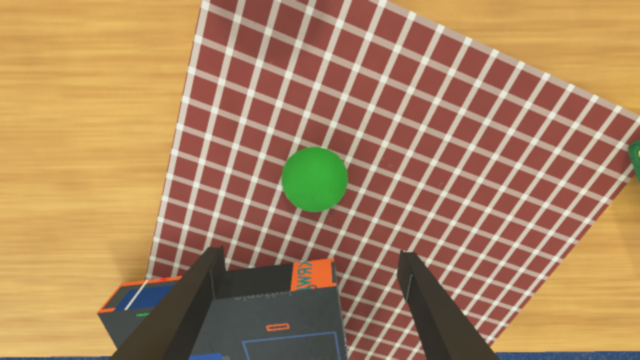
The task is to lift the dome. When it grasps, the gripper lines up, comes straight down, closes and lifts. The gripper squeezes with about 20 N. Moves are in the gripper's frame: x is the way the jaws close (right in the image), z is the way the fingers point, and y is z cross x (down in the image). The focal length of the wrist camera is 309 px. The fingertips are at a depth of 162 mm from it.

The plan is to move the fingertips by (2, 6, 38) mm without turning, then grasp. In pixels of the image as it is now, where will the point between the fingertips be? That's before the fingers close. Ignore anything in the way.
(315, 231)

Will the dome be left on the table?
Yes

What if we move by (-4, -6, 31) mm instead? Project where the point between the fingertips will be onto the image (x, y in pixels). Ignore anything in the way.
(307, 220)

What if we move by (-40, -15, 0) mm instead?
(232, 234)

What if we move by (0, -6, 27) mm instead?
(313, 223)

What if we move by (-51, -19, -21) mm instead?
(195, 253)

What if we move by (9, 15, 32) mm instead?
(326, 248)

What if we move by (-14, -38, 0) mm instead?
(285, 195)

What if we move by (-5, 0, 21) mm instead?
(304, 238)

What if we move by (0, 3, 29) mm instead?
(312, 234)
